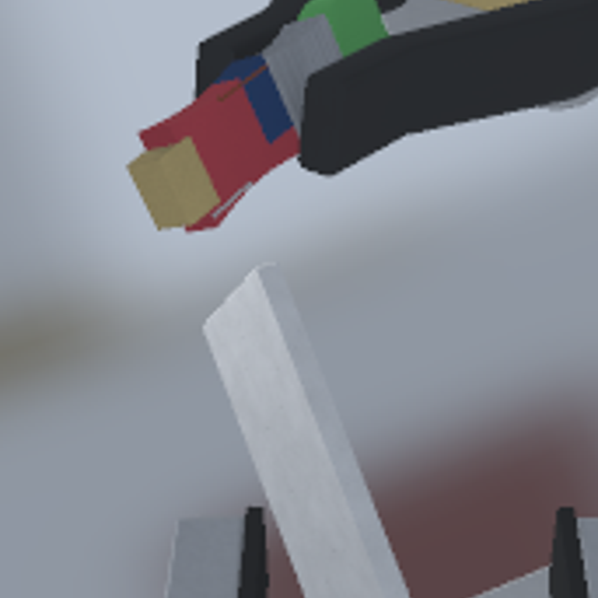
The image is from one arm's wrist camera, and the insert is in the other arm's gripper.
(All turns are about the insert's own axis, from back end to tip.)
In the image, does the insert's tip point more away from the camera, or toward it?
toward
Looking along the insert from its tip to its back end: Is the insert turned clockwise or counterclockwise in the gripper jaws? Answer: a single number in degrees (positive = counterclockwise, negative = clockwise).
28
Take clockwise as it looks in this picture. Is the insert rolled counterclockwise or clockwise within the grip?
counterclockwise
